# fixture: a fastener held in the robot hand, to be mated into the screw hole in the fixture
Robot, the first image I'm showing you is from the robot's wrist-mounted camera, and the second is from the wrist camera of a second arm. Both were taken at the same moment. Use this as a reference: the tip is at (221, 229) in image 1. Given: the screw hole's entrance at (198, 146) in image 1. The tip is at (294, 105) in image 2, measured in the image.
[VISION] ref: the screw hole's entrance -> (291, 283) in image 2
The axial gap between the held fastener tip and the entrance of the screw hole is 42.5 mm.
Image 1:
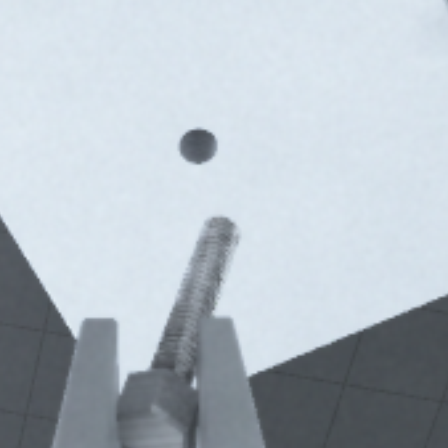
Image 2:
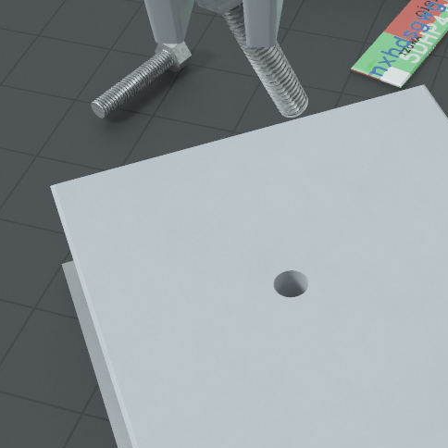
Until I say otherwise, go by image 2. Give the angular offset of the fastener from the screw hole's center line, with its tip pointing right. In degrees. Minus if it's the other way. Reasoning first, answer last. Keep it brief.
Tip at (294, 105)
20 mm back along its center line: (253, 33)
If it were straight, that would be at (289, 14)
The difference has a component of 37.7 px left
At about 5.85 px/mm, that's 37.7 / 5.85 = 6.4 mm
Its tail end leans asin(6.4 / 20) = 19° that way, so its tip points right
So: 19
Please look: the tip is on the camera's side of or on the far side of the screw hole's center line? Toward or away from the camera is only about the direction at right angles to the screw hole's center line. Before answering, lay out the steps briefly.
Image 2: tip at (294, 105), screw hole at (291, 283)
Image 1: tip at (221, 229), screw hole at (198, 146)
Let g be the gap along the axis, d the offset away from image 2's camera, and s the offset to the right in image 2
s ≈ 2.7 mm
In image 2 it looks 33.2 mm out along the axis: 0.64 g + 0.77 d - 0.01 s = 33.2
In image 1 it looks 12.7 mm out along the axis: 0.46 g - 0.89 d - 0.04 s = 12.7
Solving: g = 42.7 mm, d = 7.7 mm
So: Far side
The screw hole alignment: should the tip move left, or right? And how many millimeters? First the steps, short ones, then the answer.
Tip at (294, 105), screw hole at (291, 283)
Gap along the axis ≈ 42.5 mm
Pushed straight in, it lands at (301, 256)
Its miss has a component of 12.4 px right
Scale that way ≈ 4.58 px/mm
Offset = 12.4 / 4.58 = 2.7 mm
So: 2.7 mm left
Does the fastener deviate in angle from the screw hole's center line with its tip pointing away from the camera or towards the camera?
Away
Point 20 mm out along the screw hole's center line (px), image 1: (203, 199)
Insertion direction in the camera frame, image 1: [-0.01, -0.30, 0.95]
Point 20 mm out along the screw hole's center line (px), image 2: (286, 219)
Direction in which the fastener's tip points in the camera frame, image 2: [0.33, 0.43, 0.84]
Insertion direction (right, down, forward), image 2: [0.02, 0.61, 0.79]
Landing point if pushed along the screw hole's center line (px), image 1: (206, 108)
